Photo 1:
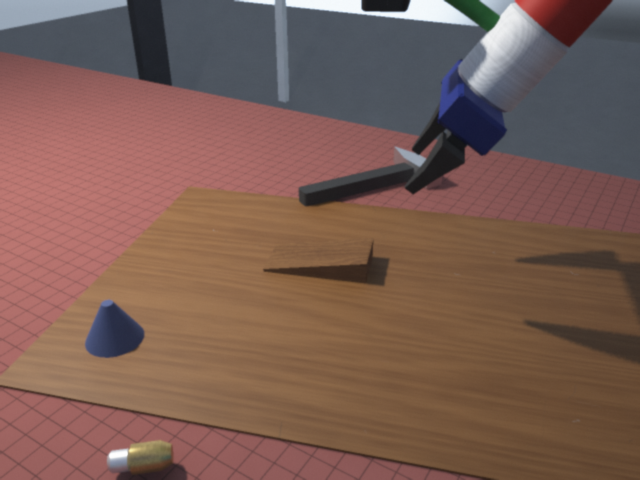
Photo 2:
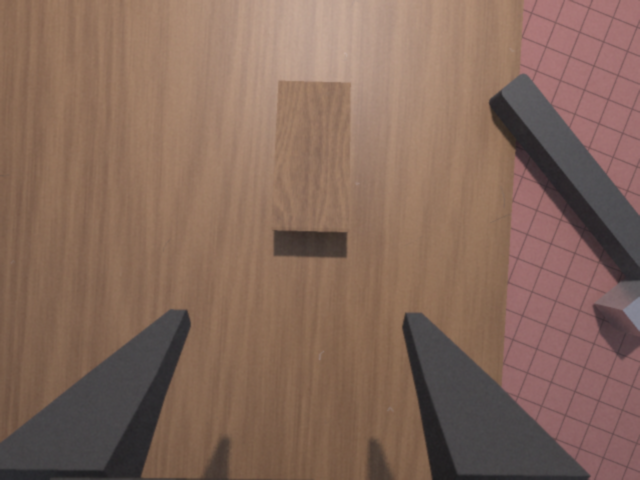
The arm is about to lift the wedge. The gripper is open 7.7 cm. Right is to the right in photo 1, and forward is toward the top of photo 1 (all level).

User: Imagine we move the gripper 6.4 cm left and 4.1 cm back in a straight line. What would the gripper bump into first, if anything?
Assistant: Nothing
